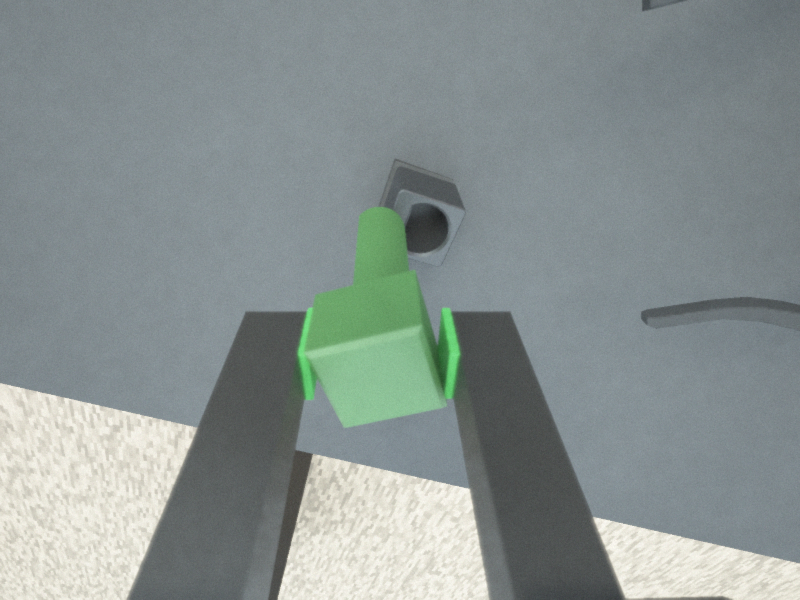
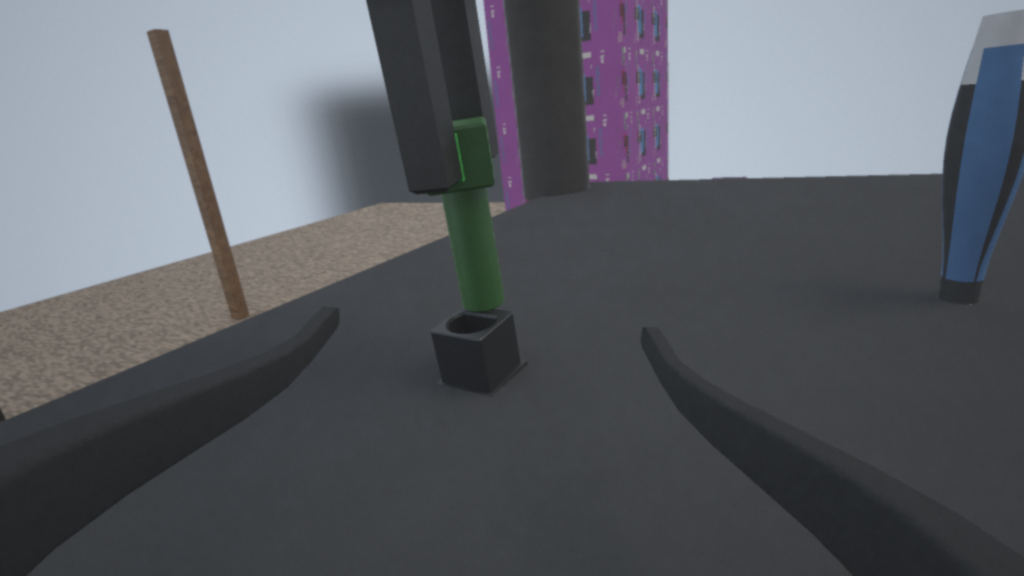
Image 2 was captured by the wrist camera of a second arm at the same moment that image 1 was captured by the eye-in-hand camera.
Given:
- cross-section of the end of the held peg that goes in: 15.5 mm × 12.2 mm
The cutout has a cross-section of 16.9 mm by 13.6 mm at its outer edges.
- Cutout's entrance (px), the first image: x=421, y=230
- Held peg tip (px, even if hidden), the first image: x=379, y=229
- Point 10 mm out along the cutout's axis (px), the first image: x=424, y=246
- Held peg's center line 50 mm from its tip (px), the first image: x=379, y=336
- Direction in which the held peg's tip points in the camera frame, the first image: [-0.03, -0.57, 0.82]
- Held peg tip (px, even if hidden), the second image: x=484, y=303
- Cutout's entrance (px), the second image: x=471, y=321
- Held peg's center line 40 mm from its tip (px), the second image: x=464, y=196
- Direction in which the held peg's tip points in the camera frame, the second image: [0.14, 0.91, 0.39]
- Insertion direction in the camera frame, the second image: [0.15, 0.91, 0.39]
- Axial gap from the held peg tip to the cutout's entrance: 0 mm
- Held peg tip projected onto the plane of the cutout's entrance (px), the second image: x=484, y=304
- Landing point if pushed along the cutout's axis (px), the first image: x=379, y=228
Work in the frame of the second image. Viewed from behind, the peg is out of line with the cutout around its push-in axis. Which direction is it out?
Counterclockwise
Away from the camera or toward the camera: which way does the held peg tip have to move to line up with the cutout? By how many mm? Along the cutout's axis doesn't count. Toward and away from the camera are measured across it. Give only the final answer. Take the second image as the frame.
Toward, 12 mm
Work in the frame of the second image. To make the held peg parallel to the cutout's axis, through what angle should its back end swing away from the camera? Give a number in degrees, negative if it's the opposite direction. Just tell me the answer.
0
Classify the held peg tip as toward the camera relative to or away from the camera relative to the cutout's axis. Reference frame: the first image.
Toward
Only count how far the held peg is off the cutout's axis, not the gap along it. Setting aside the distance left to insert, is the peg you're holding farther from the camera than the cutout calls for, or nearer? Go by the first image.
Nearer
